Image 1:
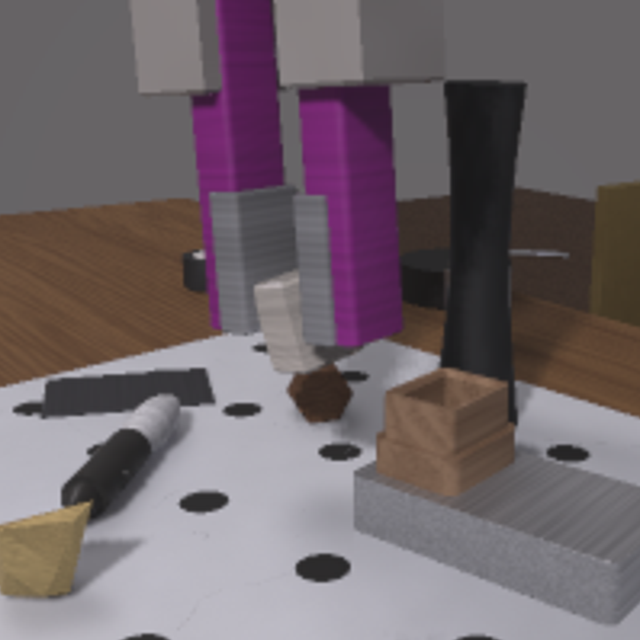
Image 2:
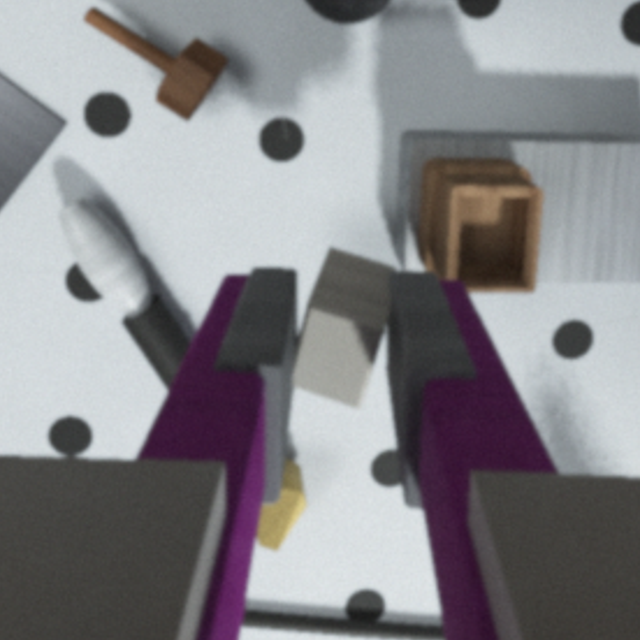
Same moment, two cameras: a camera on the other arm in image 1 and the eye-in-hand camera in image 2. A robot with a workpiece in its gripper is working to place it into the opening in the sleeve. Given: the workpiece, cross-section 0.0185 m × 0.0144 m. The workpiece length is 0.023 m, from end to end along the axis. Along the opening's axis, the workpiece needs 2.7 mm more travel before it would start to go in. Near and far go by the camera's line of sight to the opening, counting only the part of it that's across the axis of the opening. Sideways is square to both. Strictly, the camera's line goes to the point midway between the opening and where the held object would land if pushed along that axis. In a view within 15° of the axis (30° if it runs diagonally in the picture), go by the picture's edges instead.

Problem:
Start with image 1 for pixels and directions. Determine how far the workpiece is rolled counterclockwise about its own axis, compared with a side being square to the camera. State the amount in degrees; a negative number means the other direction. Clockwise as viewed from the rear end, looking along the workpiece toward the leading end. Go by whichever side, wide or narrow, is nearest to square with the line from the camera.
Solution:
+32

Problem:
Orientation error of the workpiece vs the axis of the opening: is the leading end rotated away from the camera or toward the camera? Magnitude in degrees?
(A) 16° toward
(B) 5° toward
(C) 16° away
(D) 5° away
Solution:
B

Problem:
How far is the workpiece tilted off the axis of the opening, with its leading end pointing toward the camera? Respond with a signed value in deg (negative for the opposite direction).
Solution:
+5

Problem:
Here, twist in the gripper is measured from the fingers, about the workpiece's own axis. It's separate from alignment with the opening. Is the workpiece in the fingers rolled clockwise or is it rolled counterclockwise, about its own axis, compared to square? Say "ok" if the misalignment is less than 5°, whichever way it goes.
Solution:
Clockwise

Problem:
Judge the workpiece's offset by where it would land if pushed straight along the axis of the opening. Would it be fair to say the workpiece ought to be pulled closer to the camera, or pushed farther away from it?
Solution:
pulled

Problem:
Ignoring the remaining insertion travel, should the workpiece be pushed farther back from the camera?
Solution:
No.

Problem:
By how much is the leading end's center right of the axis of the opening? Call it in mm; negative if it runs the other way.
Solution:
-31

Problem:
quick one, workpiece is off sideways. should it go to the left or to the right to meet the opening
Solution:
to the right

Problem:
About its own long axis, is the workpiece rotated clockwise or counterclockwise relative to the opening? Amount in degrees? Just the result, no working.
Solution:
12° clockwise

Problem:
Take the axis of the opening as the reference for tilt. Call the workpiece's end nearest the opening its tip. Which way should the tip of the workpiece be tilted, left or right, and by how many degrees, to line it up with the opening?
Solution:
Left, 15 degrees

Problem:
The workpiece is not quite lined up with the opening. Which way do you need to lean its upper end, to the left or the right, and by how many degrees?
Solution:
To the right, 15°
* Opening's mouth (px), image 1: [447, 387]
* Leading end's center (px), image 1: [320, 361]
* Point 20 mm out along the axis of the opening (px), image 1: [449, 307]
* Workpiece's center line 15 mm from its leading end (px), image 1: [304, 304]
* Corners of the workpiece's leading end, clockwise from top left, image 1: [279, 372], [332, 350], [360, 351], [307, 374]
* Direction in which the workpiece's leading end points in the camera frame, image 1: [0.24, 0.95, 0.17]
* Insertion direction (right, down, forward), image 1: [-0.02, 0.97, 0.25]
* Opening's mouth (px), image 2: [494, 240]
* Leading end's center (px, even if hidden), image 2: [352, 292]
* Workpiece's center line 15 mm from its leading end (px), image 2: [341, 333]
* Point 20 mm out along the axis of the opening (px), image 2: [531, 278]
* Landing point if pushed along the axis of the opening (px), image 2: [351, 286]
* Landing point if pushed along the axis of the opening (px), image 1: [320, 372]
